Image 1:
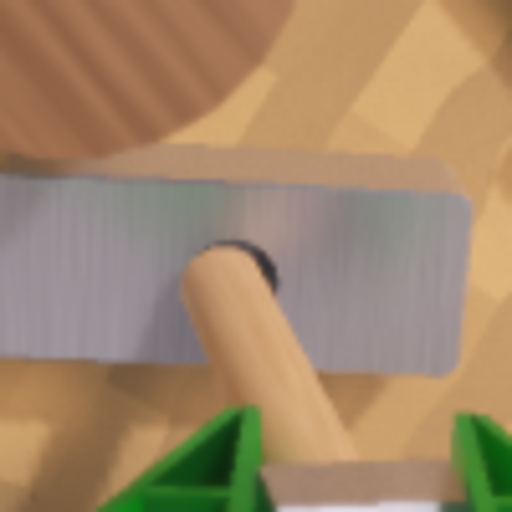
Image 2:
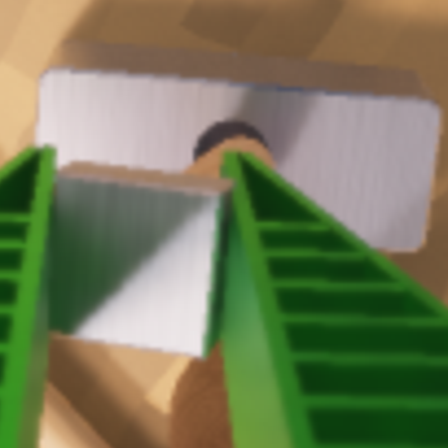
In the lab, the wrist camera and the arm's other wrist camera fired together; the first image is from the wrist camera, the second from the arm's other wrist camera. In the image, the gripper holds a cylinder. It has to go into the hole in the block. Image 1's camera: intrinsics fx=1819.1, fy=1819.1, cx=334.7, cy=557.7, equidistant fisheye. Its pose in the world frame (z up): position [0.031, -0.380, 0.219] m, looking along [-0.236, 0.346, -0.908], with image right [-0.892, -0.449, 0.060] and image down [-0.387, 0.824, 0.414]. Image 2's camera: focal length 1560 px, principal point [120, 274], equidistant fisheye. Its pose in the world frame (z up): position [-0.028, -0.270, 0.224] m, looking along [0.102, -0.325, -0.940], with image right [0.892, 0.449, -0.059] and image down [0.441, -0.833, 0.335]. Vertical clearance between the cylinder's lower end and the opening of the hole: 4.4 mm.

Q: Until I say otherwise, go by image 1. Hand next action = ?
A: Tilt the cylinder's back end 10° to the left and 7° toward the viewer, pivoting on its tip. Shift the cylinder 1.5 mm to the right and 1.0 mm away from the viewer. Then push it straight in.
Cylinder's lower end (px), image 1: [220, 285]
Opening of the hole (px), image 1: [232, 283]
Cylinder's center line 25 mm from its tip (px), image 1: [262, 371]
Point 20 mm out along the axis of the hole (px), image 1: [233, 330]
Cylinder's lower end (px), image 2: [241, 171]
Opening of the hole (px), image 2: [231, 156]
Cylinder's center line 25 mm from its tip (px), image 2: [210, 196]
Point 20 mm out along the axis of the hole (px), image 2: [232, 194]
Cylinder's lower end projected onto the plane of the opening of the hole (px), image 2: [241, 163]
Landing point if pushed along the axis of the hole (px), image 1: [220, 275]
